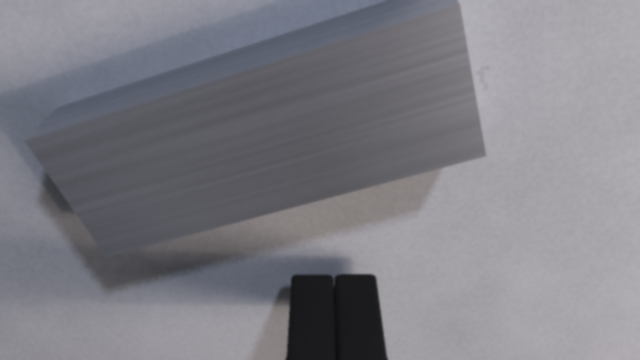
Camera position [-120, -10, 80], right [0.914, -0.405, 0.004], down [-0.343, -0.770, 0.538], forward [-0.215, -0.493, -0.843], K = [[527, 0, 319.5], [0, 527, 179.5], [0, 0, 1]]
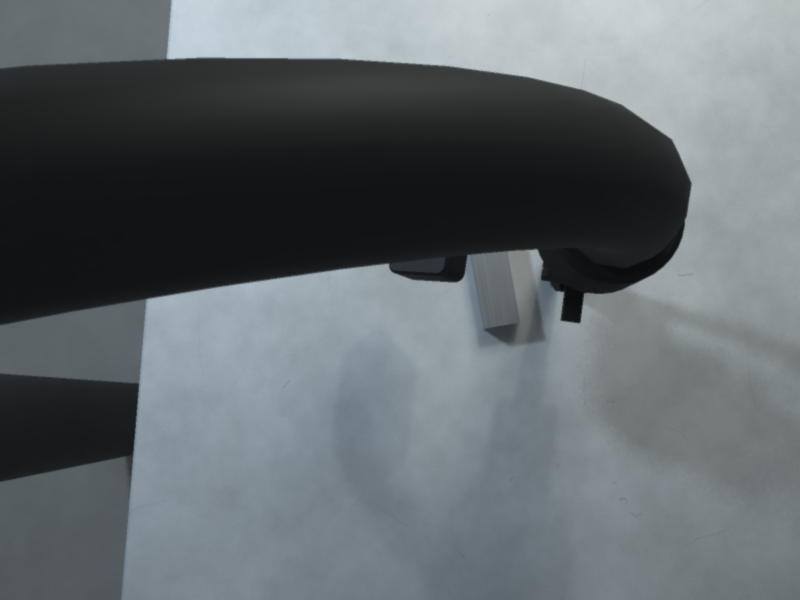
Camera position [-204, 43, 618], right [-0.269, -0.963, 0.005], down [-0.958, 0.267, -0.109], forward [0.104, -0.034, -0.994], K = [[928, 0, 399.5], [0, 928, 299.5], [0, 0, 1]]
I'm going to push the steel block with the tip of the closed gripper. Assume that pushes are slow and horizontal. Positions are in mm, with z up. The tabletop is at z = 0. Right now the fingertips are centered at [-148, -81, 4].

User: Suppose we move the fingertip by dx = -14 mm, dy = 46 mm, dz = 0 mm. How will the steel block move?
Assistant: It slides, and turns clockwise by about 35° (seen from above).
